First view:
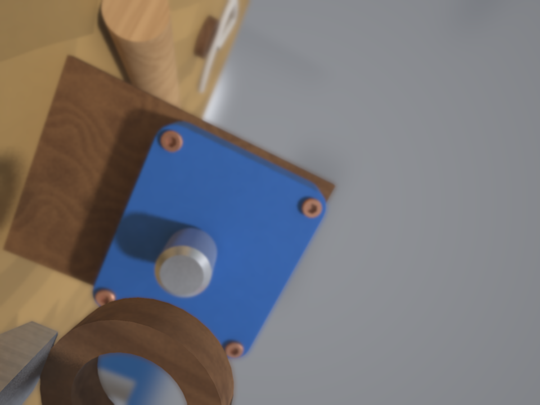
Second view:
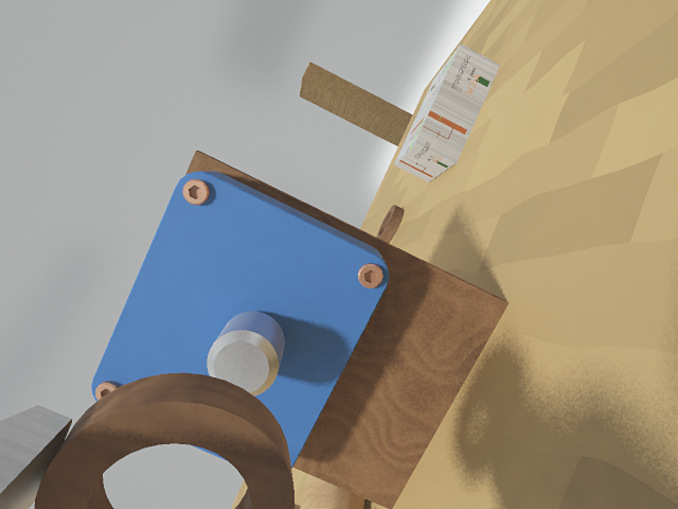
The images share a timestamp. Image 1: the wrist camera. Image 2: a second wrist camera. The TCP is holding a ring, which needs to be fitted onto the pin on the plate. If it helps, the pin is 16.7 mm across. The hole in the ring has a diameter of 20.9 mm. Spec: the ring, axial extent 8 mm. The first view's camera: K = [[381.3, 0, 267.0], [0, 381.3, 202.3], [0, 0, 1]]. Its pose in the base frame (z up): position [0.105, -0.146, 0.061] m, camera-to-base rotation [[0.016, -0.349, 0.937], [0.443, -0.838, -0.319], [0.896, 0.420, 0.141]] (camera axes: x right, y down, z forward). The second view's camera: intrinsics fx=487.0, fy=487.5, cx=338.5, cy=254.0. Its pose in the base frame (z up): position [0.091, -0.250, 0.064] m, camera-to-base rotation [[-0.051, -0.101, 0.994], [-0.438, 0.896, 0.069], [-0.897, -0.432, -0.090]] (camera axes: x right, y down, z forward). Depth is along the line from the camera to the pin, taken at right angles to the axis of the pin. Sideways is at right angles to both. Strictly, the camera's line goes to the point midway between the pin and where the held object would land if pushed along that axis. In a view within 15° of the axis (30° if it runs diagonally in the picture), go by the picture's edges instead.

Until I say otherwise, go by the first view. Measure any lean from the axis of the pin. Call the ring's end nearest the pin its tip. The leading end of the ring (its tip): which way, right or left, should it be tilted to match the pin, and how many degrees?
Left, 10°
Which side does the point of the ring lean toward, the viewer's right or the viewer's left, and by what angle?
The viewer's right, 10°
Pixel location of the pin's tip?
[181, 275]
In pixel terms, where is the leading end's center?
[149, 376]
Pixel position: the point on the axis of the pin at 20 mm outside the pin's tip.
[165, 313]
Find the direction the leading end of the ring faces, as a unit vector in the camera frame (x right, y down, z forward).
[0.14, -0.22, 0.96]
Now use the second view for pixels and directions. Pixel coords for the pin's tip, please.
[241, 367]
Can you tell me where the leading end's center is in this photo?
[179, 474]
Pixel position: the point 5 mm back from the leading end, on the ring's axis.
[174, 498]
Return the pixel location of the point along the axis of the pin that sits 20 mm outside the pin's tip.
[221, 411]
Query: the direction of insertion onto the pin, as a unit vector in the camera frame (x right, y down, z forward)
[-0.01, -0.18, 0.98]
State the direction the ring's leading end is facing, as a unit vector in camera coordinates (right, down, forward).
[-0.18, -0.22, 0.96]
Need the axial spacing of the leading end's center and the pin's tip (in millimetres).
40 mm
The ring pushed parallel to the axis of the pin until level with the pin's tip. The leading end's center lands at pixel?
[233, 365]
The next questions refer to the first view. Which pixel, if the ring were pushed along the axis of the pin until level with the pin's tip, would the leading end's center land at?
[187, 277]
